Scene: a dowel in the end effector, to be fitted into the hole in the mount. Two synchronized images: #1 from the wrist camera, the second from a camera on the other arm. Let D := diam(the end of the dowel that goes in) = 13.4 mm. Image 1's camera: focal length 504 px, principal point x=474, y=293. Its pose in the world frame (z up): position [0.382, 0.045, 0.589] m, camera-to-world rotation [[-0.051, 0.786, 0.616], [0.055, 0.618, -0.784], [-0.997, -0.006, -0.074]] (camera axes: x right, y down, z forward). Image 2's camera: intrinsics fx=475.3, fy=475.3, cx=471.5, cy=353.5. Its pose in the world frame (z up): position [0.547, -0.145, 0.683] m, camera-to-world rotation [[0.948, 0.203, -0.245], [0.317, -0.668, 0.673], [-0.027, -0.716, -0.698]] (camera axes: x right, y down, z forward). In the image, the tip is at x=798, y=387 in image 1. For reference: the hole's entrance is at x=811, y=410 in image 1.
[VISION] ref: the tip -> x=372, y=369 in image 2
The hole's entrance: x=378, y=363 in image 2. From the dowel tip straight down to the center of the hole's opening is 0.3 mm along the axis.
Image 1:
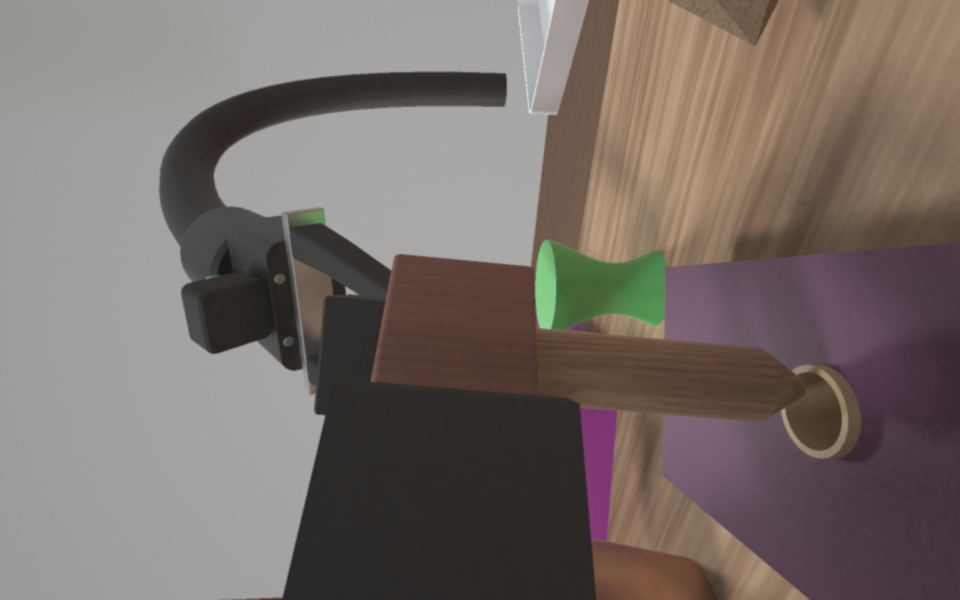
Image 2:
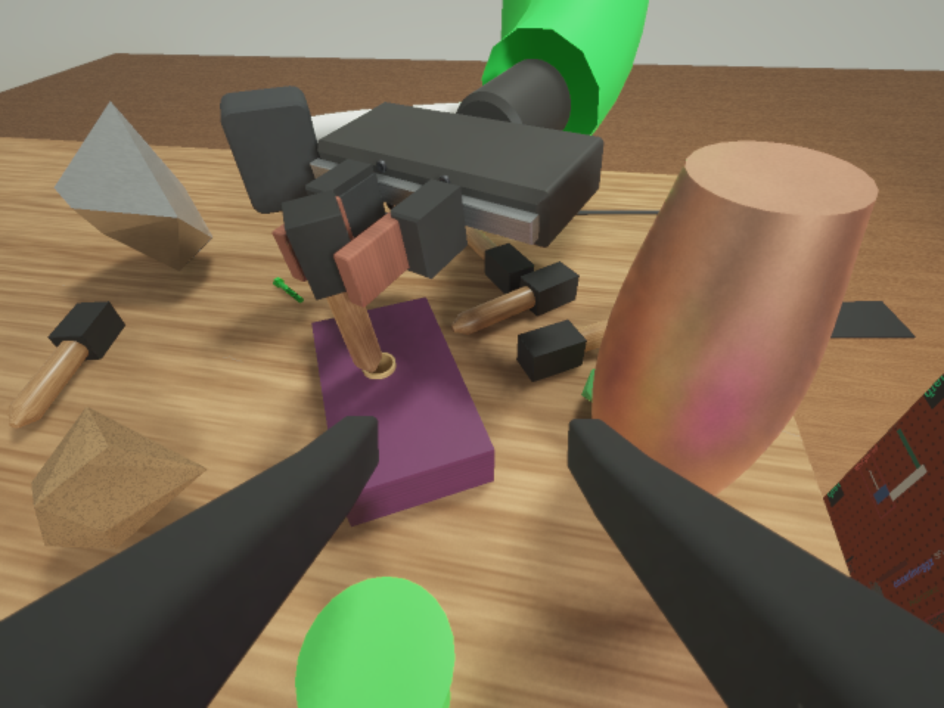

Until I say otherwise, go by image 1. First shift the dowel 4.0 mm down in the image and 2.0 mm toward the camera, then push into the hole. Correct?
Not yet. Tilt the dowel's back end 5° down in the image, pivoting on its tip. Then make that move, and slide it straight in.
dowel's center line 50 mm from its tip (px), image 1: x=528, y=364
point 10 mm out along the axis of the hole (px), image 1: x=757, y=411
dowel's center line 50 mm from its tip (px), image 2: x=340, y=286
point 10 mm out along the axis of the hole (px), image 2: x=374, y=348
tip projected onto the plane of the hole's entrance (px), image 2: x=372, y=369
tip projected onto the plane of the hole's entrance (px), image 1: x=799, y=387
